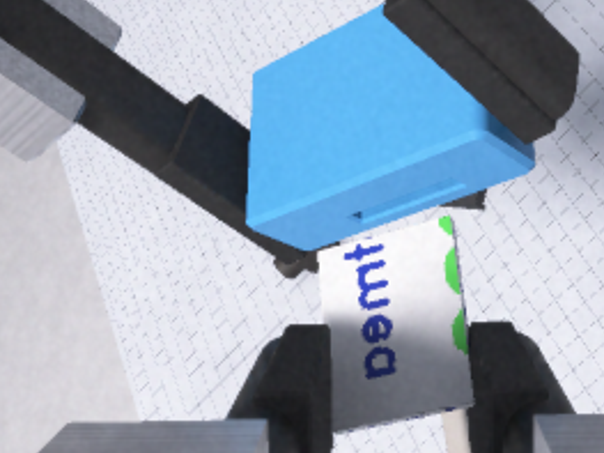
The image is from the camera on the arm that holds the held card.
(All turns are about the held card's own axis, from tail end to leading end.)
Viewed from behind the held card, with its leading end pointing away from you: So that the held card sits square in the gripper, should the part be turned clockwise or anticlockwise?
clockwise
